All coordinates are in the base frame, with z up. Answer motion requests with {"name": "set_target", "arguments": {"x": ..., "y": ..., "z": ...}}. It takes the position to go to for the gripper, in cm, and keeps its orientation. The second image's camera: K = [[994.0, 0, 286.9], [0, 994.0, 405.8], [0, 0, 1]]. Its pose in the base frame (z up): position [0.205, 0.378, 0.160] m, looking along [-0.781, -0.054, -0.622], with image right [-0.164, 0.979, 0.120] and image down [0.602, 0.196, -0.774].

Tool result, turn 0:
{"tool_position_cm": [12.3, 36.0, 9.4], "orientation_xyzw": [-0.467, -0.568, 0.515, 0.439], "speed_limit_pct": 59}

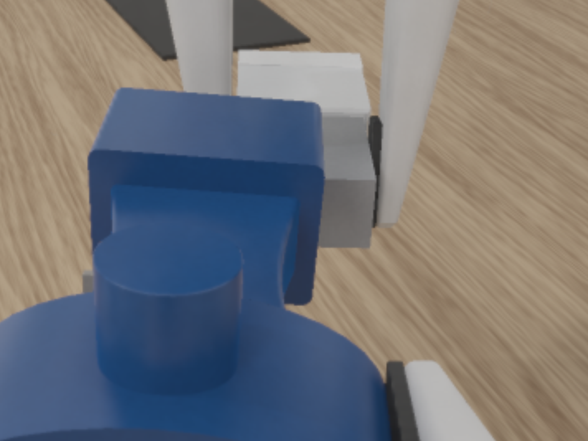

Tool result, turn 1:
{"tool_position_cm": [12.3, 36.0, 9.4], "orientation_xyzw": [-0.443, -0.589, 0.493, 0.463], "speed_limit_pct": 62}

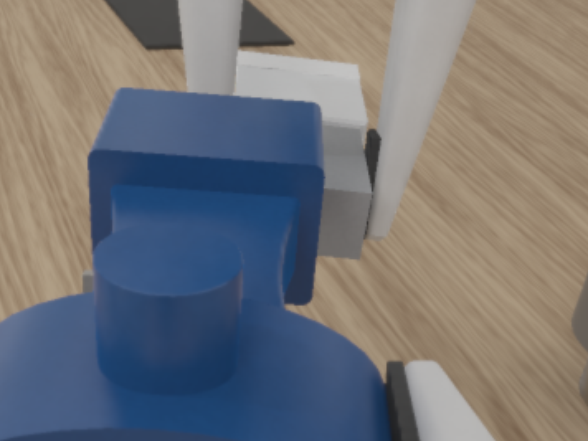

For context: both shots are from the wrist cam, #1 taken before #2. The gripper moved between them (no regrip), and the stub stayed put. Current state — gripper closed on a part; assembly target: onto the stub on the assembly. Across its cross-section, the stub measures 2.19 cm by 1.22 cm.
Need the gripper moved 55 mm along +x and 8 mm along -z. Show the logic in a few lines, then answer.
Now at [12.3, 36.0, 9.4]
Move by [5.5, 0.0, -0.8]
x: 12.3 + 5.5 = 17.8
y: 36.0 + 0.0 = 36.0
z: 9.4 - 0.8 = 8.6
Final answer: {"name": "set_target", "arguments": {"x": 17.8, "y": 36.0, "z": 8.6}}
